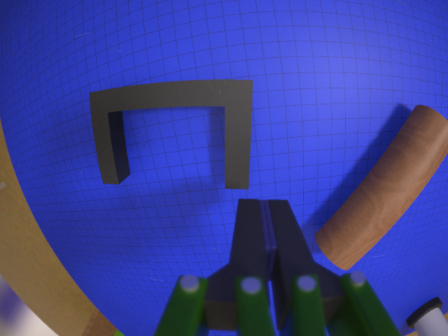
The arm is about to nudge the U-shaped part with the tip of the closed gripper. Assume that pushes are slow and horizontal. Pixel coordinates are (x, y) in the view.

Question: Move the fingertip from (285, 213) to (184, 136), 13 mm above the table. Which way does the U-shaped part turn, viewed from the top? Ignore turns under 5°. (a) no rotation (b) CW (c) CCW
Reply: a

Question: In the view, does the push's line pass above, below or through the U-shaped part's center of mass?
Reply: Through it
